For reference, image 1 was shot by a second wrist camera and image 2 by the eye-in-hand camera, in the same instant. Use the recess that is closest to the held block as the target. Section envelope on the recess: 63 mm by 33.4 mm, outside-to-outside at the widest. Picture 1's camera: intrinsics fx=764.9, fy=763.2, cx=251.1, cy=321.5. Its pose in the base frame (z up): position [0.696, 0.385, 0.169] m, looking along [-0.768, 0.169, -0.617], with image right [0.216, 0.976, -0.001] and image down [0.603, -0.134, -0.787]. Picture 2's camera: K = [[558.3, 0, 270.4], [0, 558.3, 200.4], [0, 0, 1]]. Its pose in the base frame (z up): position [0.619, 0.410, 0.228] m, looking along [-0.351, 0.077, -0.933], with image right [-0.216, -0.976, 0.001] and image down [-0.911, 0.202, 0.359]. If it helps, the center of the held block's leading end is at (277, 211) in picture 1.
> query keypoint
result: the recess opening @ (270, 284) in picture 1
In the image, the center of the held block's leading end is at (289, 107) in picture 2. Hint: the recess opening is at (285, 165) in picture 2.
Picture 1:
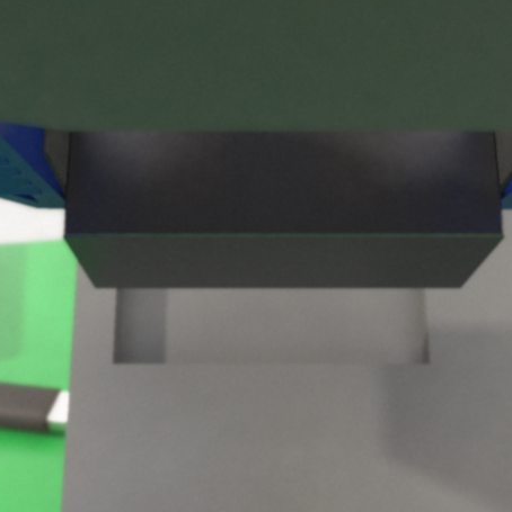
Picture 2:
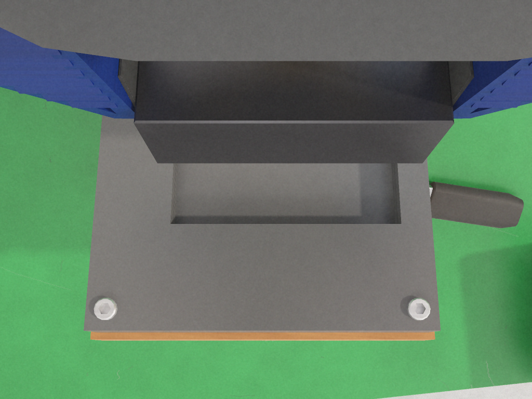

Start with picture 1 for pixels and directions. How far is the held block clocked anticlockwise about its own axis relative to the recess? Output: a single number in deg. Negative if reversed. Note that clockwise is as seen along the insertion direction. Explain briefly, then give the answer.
Across its leading end, its midline runs from (100, 211) to (454, 211)
Matched to the recess, that would run from (100, 211) to (454, 211)
So it's rolled about 0°
Final answer: 0
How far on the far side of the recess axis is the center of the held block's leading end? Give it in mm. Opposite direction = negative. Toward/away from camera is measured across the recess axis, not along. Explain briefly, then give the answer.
Picture 1: leading end at (277, 211), recess at (270, 284)
Picture 2: leading end at (289, 107), recess at (285, 165)
Let g be the gap along the axis, d the offset away from picture 1's camera, and s the offset to the right in picture 1
s ≈ 0.2 mm
In picture 1 it looks 11.5 mm out along the axis: 0.31 g + 0.95 d = 11.5
In picture 2 it looks 12.6 mm out along the axis: 0.33 g - 0.95 d - 0.01 s = 12.6
Solving: g = 37.7 mm, d = -0.2 mm
Final answer: -0.2
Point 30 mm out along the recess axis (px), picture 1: (274, 227)
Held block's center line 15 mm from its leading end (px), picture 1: (280, 167)
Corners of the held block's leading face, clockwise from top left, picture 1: (104, 137), (448, 137), (460, 289), (95, 289)
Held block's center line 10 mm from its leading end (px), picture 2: (291, 85)
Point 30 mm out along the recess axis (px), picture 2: (288, 123)
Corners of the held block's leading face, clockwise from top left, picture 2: (164, 54), (413, 54), (422, 163), (157, 163)
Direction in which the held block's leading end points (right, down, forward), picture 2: [0.00, 0.27, 0.96]
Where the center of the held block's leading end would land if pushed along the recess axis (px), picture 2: (284, 164)
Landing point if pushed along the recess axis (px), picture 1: (271, 285)
